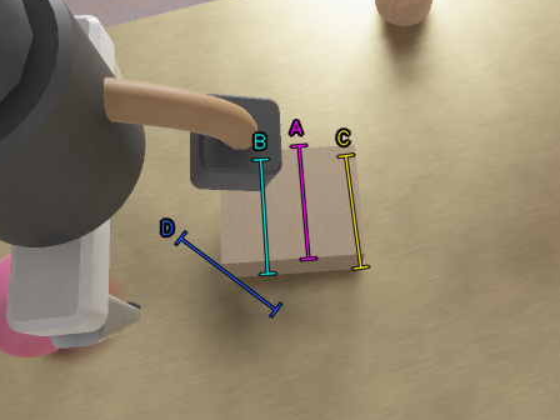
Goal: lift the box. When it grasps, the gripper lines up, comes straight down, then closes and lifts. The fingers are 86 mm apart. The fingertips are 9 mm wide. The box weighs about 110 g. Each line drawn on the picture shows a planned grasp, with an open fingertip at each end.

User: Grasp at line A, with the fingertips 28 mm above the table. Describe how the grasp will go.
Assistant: A finger hits the box on the way in.
